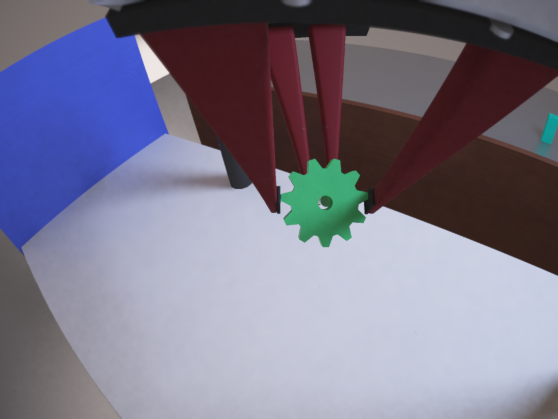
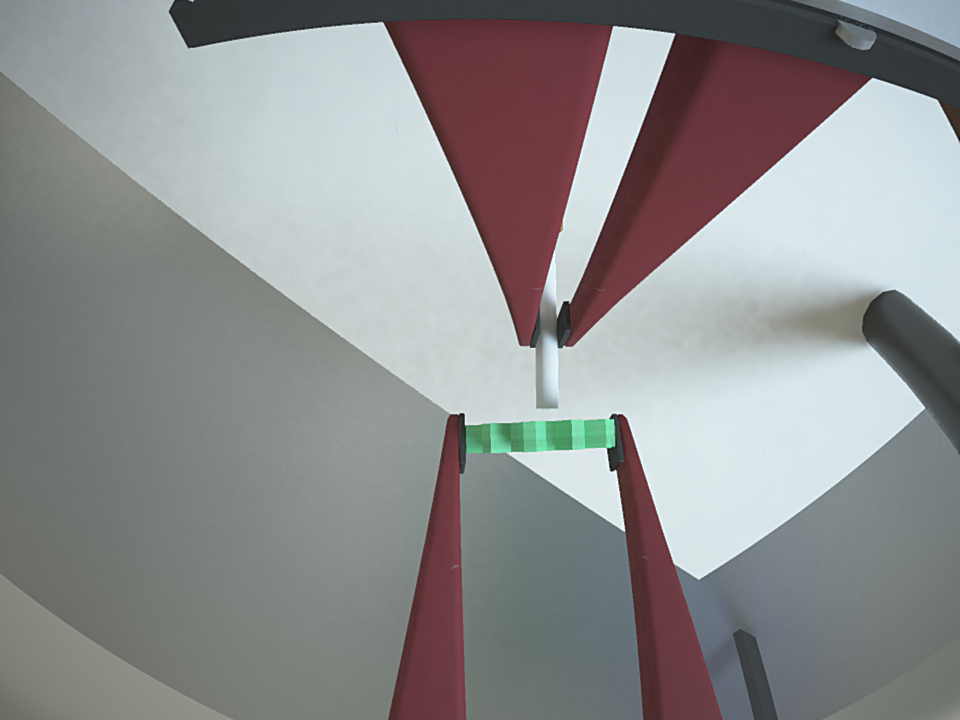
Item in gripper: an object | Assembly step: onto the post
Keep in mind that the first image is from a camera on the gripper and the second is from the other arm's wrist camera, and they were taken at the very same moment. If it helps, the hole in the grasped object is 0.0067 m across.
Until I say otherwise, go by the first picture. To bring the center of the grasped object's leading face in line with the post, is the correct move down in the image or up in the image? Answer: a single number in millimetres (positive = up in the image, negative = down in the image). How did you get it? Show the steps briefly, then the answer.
Leading end at (323, 202), post at (326, 200)
Gap along the axis ≈ 4.0 mm
Pushed straight on, it lands at (322, 201)
Its miss has a component of 0.9 px down in the image
Scale that way ≈ 2.04 px/mm
Offset = 0.9 / 2.04 = 0.4 mm
Final answer: 0.4
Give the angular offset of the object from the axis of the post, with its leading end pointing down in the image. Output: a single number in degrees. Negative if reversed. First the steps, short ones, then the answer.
Leading end at (323, 202)
10 mm back along its center line: (326, 203)
If it were straight, that would be at (325, 203)
The difference has a component of 0.1 px down in the image
At about 2.24 px/mm, that's 0.1 / 2.24 = 0.0 mm
Its rear end leans asin(0.0 / 10) = 0° that way
Final answer: 0
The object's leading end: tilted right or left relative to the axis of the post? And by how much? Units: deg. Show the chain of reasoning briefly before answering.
Leading end at (323, 202)
10 mm back along its center line: (326, 203)
If it were straight, that would be at (325, 203)
The difference has a component of 0.8 px right
At about 2.21 px/mm, that's 0.8 / 2.21 = 0.4 mm
Its rear end leans asin(0.4 / 10) = 2° that way, so its leading end points left
Final answer: 2 deg left
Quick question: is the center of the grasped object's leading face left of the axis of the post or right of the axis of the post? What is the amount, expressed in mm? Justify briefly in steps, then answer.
Leading end at (323, 202), post at (326, 200)
Gap along the axis ≈ 4.0 mm
Pushed straight on, it lands at (322, 201)
Its miss has a component of 4.6 px left
Scale that way ≈ 2.01 px/mm
Offset = 4.6 / 2.01 = 2.3 mm
Final answer: 2.3 mm left
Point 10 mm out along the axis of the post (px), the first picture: (329, 201)
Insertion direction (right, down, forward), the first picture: [0.02, -0.07, 1.00]
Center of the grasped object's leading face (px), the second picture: (538, 423)
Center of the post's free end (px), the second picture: (547, 408)
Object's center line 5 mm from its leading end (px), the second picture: (539, 441)
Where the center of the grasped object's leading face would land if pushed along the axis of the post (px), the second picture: (538, 408)
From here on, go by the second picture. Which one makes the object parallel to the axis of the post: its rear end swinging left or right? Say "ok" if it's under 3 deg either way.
ok
